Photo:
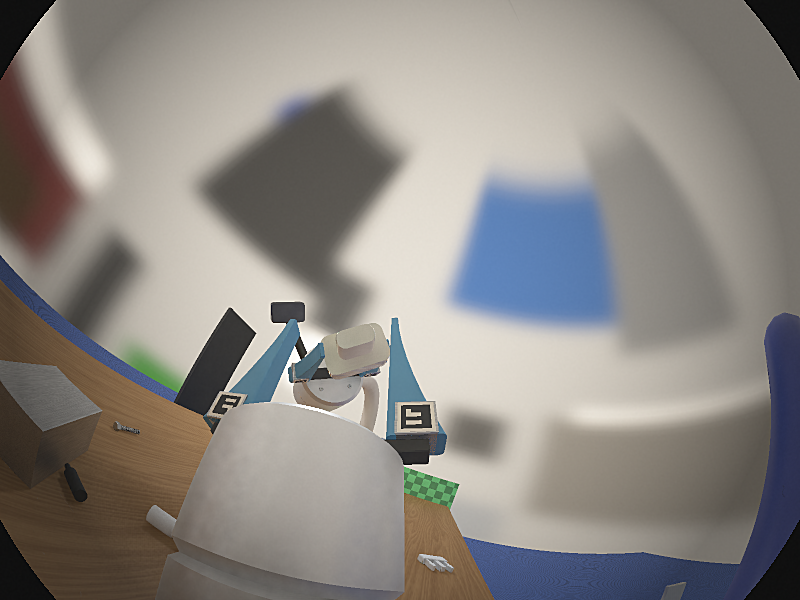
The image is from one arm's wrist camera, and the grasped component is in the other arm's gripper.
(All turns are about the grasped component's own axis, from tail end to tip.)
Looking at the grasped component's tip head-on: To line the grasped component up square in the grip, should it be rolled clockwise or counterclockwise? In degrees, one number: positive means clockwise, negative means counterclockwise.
8
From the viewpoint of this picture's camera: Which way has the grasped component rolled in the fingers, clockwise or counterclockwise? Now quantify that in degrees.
8° counterclockwise
